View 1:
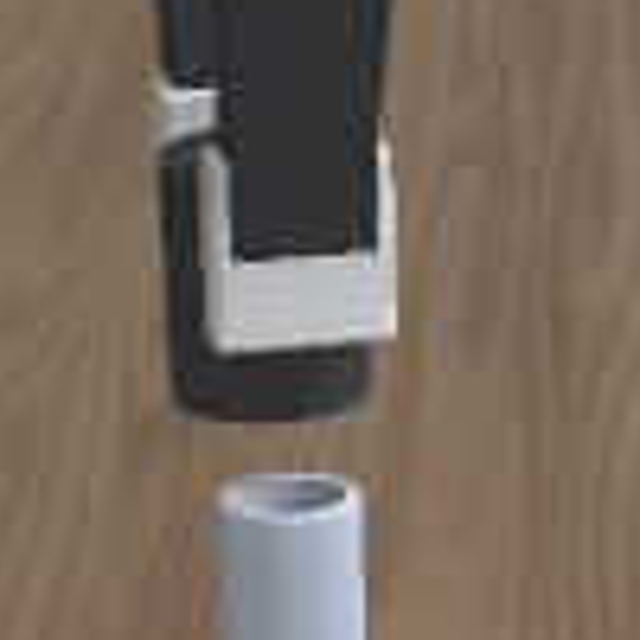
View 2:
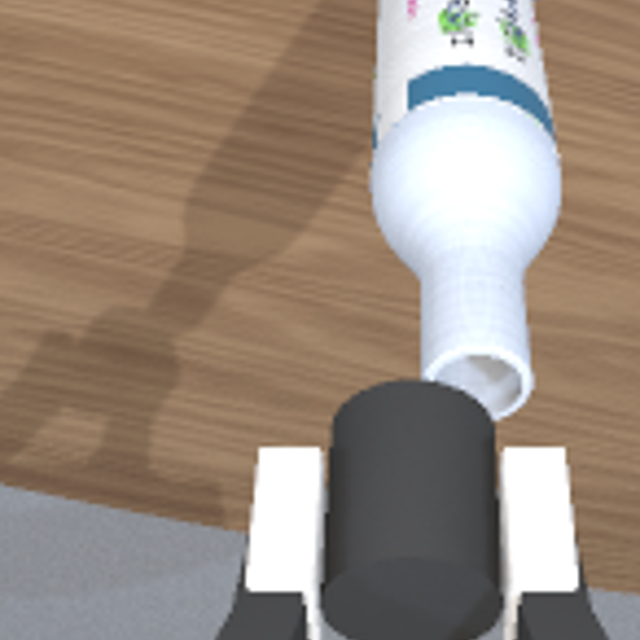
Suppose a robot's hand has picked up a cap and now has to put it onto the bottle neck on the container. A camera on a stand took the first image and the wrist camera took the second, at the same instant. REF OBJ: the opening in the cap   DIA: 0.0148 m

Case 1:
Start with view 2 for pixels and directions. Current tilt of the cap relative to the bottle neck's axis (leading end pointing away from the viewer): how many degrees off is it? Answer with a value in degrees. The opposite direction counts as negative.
-2

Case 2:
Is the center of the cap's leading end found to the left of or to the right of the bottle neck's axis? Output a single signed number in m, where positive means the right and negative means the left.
-0.0076
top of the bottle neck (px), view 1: [288, 494]
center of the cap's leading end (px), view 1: [272, 393]
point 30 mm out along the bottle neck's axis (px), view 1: [279, 180]
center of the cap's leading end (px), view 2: [413, 432]
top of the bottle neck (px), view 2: [477, 387]
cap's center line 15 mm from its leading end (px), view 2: [412, 540]
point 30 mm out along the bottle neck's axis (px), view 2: [487, 599]
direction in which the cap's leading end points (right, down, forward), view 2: [0.01, -0.69, 0.72]
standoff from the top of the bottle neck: 0.0073 m
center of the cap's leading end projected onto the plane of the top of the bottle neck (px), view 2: [413, 386]
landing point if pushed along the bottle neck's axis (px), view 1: [275, 468]

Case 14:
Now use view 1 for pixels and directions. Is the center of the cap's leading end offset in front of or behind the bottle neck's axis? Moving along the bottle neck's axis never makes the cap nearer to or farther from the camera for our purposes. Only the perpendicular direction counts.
behind
